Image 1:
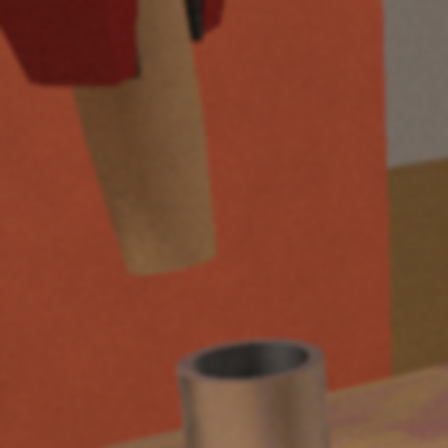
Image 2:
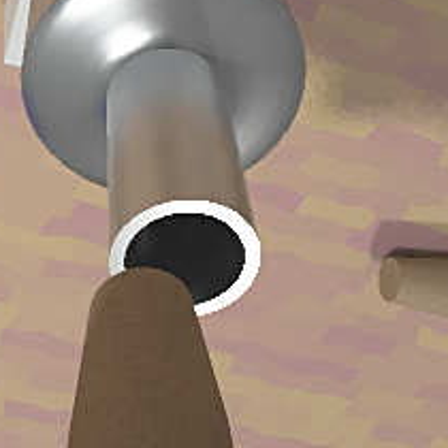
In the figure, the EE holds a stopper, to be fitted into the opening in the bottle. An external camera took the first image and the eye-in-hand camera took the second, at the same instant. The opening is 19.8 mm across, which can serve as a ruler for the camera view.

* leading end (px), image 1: [172, 262]
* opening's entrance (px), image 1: [250, 360]
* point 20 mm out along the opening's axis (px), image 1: [238, 241]
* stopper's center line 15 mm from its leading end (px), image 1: [152, 169]
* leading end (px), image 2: [141, 311]
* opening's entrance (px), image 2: [184, 260]
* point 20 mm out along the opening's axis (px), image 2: [196, 361]
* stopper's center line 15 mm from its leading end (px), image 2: [146, 392]
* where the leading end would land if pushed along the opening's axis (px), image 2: [136, 221]
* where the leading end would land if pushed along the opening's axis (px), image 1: [184, 372]

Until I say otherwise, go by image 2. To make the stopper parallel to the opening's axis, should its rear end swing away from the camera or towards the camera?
away

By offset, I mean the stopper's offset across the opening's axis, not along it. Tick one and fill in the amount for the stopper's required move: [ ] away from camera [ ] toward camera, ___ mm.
Away from camera, 8.9 mm

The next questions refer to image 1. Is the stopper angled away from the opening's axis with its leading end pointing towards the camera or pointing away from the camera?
towards
